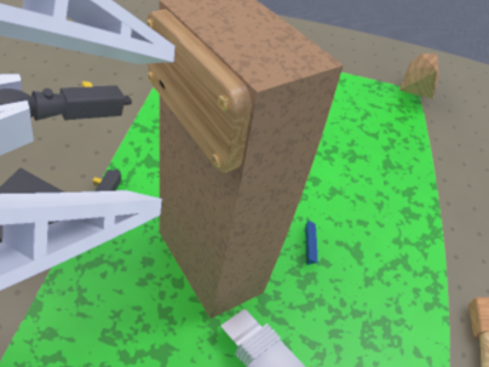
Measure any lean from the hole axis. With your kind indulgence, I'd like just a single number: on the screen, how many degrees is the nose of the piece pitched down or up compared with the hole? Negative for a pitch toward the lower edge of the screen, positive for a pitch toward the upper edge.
-12°

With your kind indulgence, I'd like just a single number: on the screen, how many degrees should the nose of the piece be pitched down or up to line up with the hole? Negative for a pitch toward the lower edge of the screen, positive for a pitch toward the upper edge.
+12°

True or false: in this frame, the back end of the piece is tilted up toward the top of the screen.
True

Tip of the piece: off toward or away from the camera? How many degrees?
Away, 9°

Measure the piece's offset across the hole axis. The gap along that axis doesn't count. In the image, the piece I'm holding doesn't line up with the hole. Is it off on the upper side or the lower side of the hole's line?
lower

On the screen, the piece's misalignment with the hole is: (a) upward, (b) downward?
(b) downward
